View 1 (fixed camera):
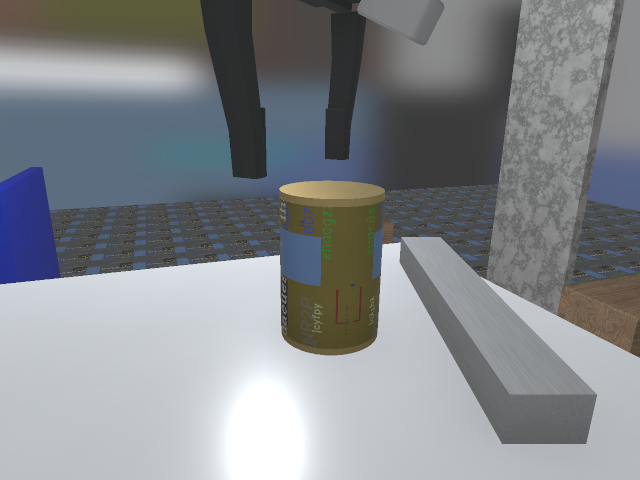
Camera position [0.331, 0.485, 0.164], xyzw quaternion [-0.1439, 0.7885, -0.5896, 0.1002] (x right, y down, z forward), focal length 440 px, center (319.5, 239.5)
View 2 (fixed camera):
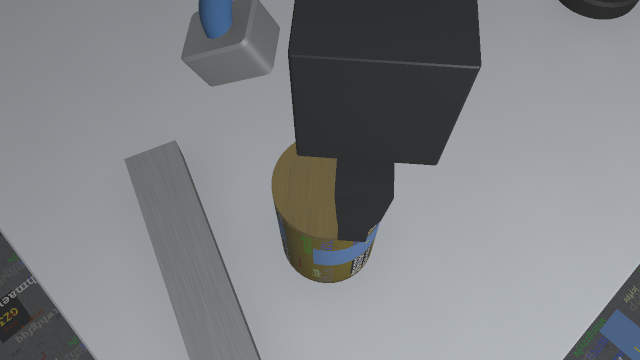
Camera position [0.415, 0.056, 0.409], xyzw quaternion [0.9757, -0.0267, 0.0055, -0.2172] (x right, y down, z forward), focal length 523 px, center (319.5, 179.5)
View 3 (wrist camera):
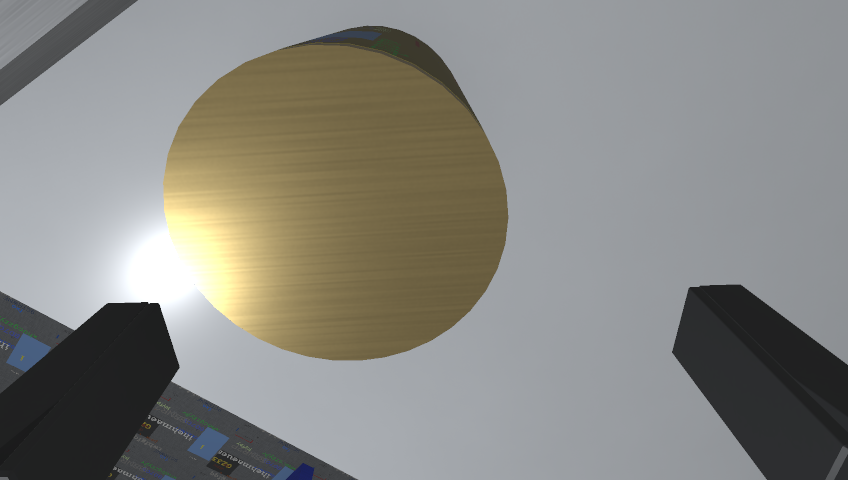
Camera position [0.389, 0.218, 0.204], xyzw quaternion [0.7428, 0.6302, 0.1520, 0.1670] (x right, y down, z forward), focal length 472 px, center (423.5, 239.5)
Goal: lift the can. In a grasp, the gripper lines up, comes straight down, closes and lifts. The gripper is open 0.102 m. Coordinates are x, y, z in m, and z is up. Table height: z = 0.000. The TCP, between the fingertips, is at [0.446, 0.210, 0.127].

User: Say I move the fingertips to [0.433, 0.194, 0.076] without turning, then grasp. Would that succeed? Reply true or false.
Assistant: true

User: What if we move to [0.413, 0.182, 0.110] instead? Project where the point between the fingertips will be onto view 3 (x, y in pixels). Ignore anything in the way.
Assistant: [263, 170]

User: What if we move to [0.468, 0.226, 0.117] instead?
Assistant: [506, 369]

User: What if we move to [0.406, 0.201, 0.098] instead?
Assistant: [354, 111]

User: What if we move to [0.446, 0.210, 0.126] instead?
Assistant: [425, 325]
